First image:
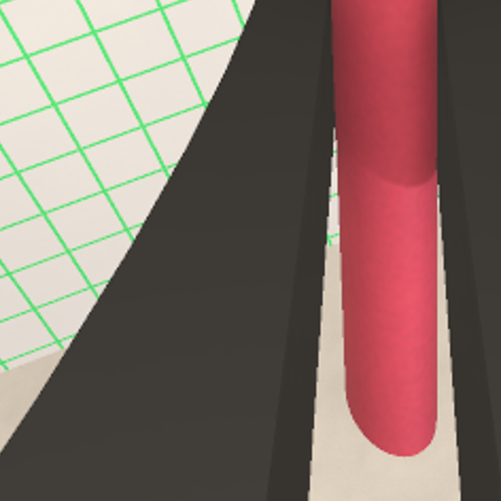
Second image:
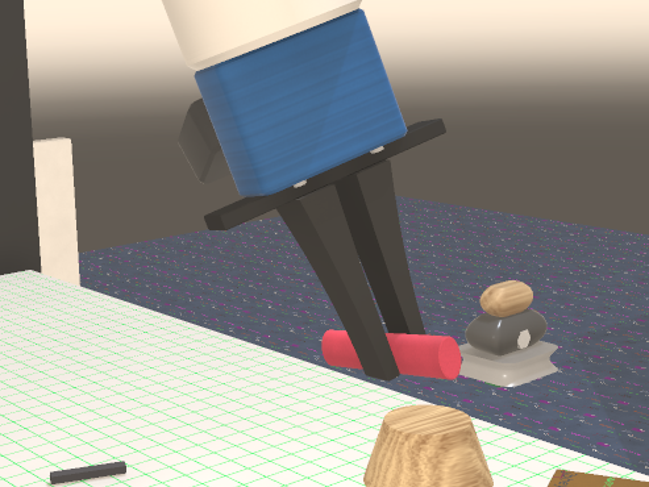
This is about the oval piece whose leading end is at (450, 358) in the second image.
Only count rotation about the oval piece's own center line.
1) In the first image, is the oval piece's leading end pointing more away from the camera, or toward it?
away
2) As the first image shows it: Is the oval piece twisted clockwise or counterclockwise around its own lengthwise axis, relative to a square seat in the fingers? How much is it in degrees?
16° counterclockwise
